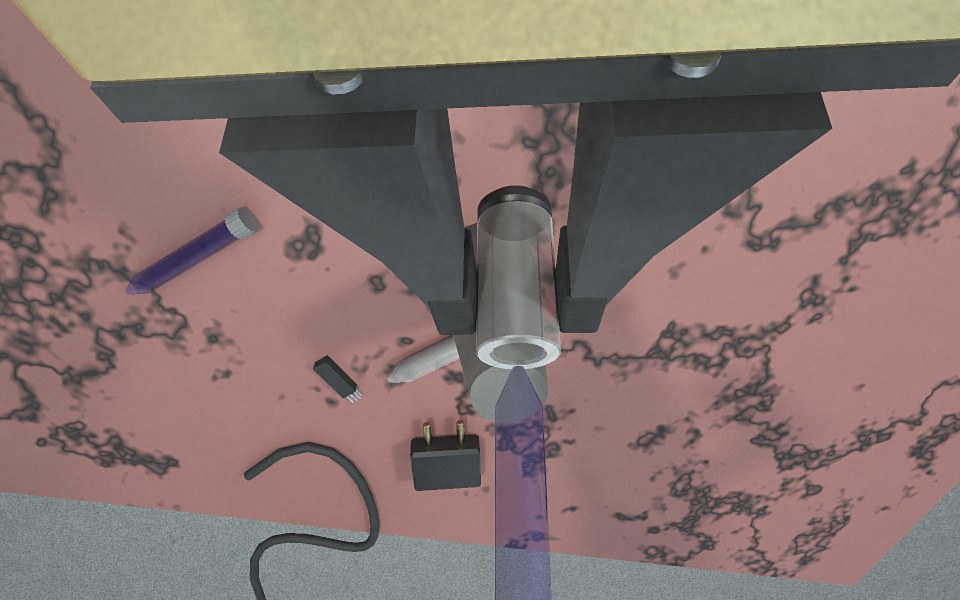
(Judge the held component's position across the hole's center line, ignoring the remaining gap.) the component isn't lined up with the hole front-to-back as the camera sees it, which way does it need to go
forward, toward the camera
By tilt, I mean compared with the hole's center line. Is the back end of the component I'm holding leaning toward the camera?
Yes.
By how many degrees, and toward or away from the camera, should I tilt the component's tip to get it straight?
3 degrees, toward the camera.
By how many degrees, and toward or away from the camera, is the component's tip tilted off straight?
3 degrees, away from the camera.
